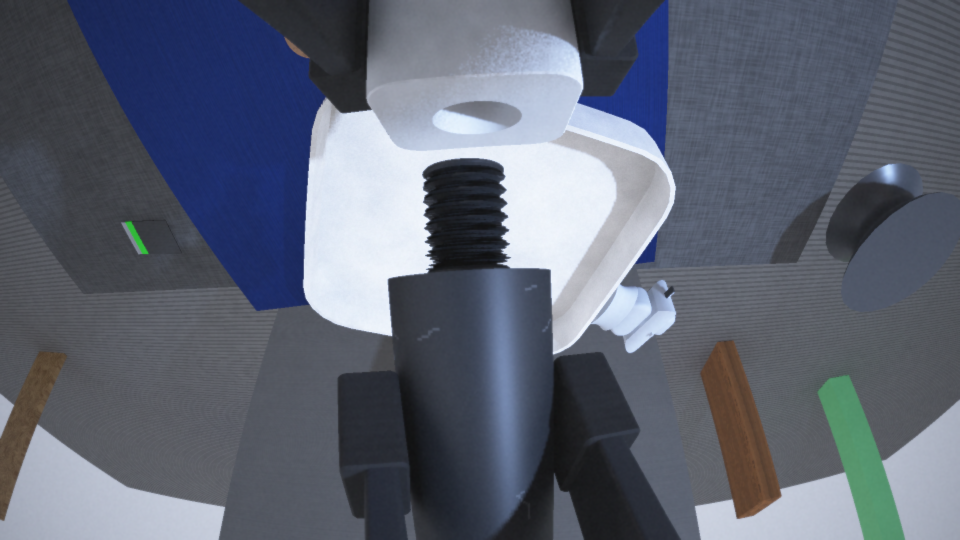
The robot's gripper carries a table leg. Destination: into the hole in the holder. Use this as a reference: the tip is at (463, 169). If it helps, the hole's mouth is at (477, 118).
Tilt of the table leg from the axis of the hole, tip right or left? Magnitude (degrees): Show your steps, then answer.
Tip at (463, 169)
50 mm back along its center line: (478, 434)
If it were straight, that would be at (478, 434)
The difference has a component of 0.0 px left
At about 5.34 px/mm, that's 0.0 / 5.34 = 0.0 mm
Its back end leans asin(0.0 / 50) = 0° that way
So: 0°
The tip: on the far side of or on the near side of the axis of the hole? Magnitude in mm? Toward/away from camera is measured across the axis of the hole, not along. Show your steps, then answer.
Tip at (463, 169), hole at (477, 118)
Gap along the axis ≈ 10.5 mm
Pushed straight in, it lands at (460, 118)
Its miss has a component of 1.7 px to the near side
Scale that way ≈ 1.88 px/mm
Offset = 1.7 / 1.88 = 0.9 mm
So: Near side, 0.9 mm
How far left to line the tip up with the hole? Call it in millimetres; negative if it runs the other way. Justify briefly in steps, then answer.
Tip at (463, 169), hole at (477, 118)
Gap along the axis ≈ 10.5 mm
Pushed straight in, it lands at (460, 118)
Its miss has a component of 16.6 px left
Scale that way ≈ 5.14 px/mm
Offset = 16.6 / 5.14 = 3.2 mm
So: -3.2
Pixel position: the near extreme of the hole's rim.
(476, 101)
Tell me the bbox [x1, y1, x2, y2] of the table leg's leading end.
[424, 157, 501, 179]
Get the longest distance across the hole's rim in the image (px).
90 px
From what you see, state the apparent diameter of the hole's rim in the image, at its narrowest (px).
33 px
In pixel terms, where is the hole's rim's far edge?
(477, 133)
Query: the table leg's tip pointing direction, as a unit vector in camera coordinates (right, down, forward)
[-0.06, -1.00, 0.04]
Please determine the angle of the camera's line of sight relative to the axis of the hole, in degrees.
68°
